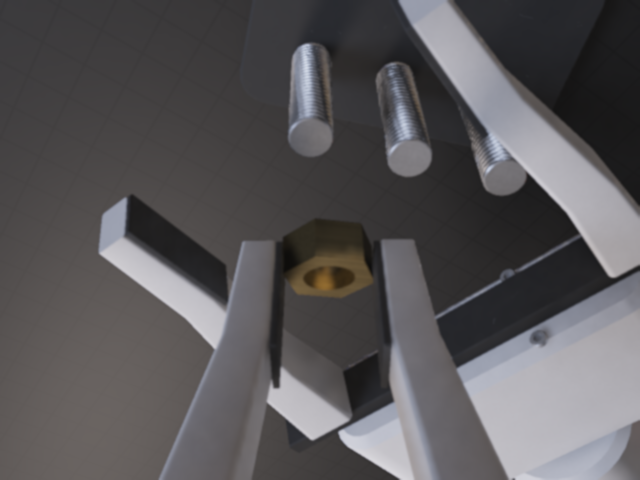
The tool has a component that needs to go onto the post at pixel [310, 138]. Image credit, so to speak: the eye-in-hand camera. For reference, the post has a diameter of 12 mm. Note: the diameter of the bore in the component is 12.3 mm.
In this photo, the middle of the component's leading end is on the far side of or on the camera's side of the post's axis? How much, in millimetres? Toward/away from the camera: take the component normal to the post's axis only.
far side, 13.3 mm
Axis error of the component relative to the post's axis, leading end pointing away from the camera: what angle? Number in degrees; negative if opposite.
-20.6
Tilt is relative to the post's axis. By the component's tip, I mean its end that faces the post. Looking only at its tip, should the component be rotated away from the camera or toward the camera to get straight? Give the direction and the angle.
Away from the camera, 20.6°
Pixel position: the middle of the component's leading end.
(327, 240)
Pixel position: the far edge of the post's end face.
(311, 157)
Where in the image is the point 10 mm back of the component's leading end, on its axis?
(329, 277)
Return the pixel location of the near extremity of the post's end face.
(310, 118)
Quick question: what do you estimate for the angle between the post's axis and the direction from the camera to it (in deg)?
31.0°
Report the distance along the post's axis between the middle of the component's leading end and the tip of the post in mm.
25.0 mm
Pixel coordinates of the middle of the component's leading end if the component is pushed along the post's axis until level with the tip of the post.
(326, 181)
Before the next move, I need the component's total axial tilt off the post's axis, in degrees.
20.7°
